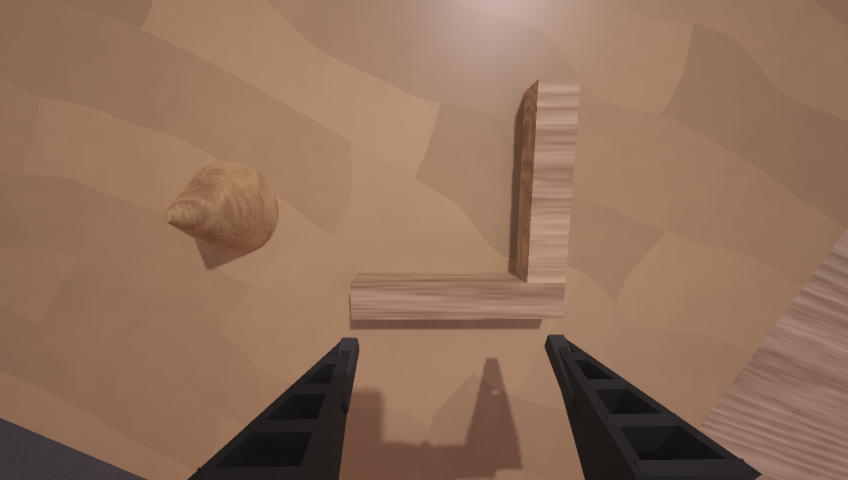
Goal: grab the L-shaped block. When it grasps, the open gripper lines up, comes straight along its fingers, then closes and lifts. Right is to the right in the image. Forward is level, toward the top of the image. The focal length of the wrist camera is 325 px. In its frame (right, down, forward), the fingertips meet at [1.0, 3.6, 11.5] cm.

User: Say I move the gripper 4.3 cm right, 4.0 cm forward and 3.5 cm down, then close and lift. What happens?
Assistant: It's held firmly, and lifts cleanly.

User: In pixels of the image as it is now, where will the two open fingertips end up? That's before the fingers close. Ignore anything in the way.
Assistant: [468, 220] and [617, 218]

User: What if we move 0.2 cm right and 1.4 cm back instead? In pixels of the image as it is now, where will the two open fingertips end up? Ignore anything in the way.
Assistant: [365, 380] and [548, 377]

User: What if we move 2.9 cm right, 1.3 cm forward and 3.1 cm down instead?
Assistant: [438, 281] and [587, 279]

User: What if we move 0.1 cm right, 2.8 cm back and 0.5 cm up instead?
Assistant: [361, 423] and [547, 420]

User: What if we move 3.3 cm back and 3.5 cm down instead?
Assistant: [375, 372] and [513, 370]
